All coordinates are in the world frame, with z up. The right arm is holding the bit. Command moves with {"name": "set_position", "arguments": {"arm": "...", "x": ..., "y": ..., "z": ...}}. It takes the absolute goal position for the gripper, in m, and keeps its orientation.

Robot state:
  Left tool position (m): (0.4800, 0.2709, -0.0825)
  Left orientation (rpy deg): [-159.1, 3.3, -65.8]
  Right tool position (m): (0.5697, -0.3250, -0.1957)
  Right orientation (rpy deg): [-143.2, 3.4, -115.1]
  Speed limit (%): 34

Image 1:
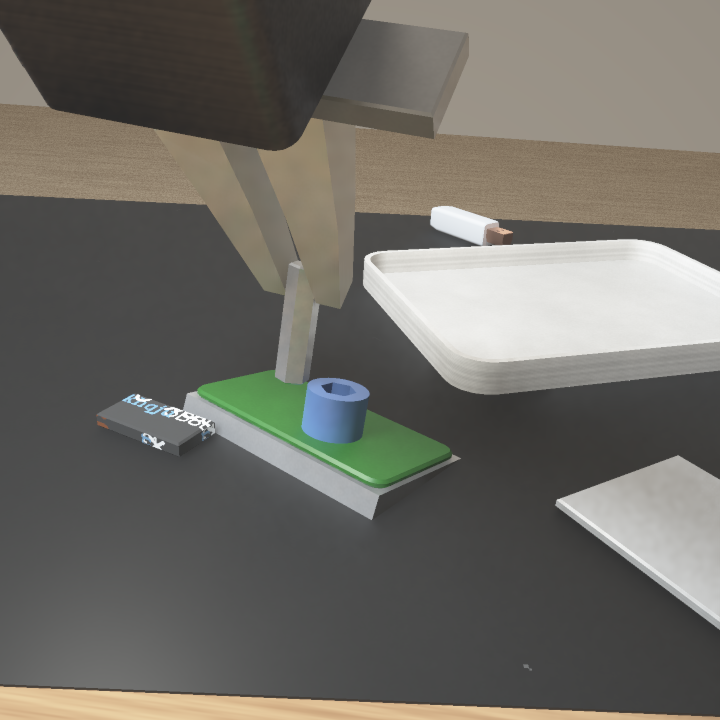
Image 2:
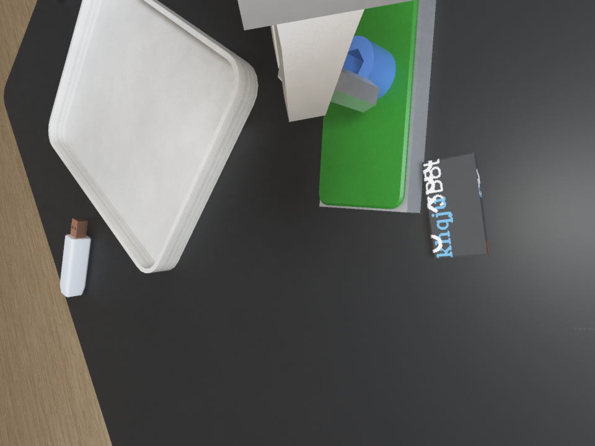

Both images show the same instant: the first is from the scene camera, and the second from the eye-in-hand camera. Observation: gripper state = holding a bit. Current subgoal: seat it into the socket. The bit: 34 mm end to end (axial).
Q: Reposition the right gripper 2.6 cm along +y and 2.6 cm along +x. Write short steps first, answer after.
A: Now at (0.5697, -0.3250, -0.1957)
Move by (0.0260, 0.0260, 0.0000)
x: 0.5697 + 0.0260 = 0.5957
y: -0.3250 + 0.0260 = -0.2990
z: -0.1957 + 0.0000 = -0.1957
Answer: {"name": "set_position", "arguments": {"arm": "right", "x": 0.5957, "y": -0.2990, "z": -0.1957}}
